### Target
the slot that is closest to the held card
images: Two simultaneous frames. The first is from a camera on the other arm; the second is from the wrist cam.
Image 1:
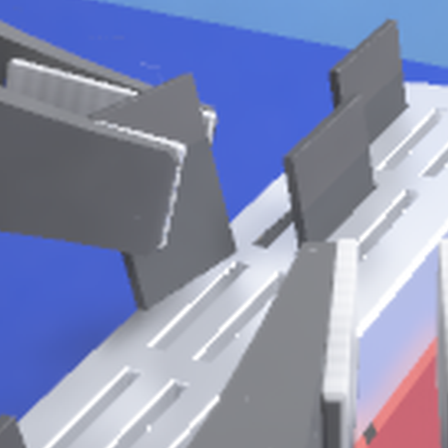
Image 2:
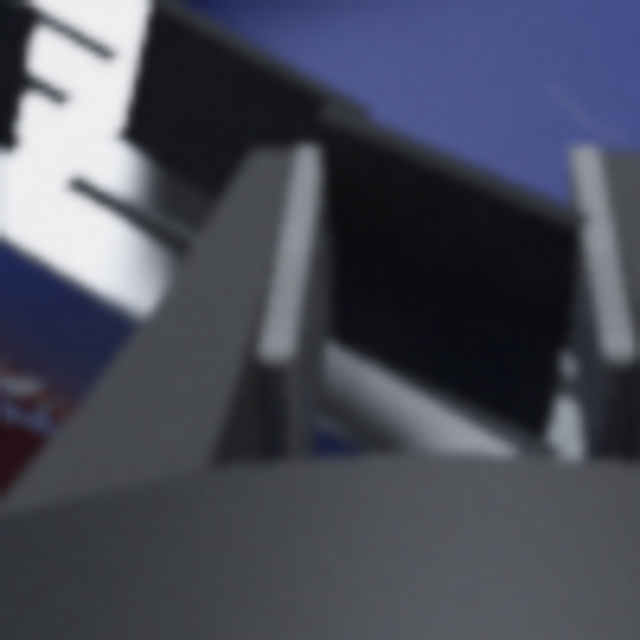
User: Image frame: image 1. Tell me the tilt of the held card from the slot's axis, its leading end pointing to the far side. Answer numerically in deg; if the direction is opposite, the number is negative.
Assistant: -14
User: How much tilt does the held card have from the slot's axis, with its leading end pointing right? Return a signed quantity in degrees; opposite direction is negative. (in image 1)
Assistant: 1
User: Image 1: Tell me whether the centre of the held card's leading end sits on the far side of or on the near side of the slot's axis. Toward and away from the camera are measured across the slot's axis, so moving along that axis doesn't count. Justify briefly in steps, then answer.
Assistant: Image 1: leading end at (189, 280), slot at (200, 304)
Image 2: leading end at (434, 380), slot at (443, 394)
Let g be the gap along the axis, d the offset away from image 1's camera, and s the offset to the right in image 1
s ≈ -0.9 mm
In image 1 it looks 4.4 mm out along the axis: 0.83 g + 0.56 d = 4.4
In image 2 it looks 0.8 mm out along the axis: 0.65 g - 0.45 d + 0.61 s = 0.8
Solving: g = 3.7 mm, d = 2.4 mm
=> far side
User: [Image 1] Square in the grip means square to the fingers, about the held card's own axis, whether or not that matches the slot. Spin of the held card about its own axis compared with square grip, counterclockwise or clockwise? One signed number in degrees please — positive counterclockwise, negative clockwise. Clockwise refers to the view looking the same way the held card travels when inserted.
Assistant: -28
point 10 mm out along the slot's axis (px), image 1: (189, 254)
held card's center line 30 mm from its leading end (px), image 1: (143, 106)
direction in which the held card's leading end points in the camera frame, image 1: [0.19, 0.92, 0.35]
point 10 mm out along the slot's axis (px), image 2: (473, 331)
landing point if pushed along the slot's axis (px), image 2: (424, 403)
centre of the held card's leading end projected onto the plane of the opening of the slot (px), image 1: (193, 298)
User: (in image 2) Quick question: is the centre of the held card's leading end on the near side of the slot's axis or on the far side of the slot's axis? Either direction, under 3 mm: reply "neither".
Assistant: neither
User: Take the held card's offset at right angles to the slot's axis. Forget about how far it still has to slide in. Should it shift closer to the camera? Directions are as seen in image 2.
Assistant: No
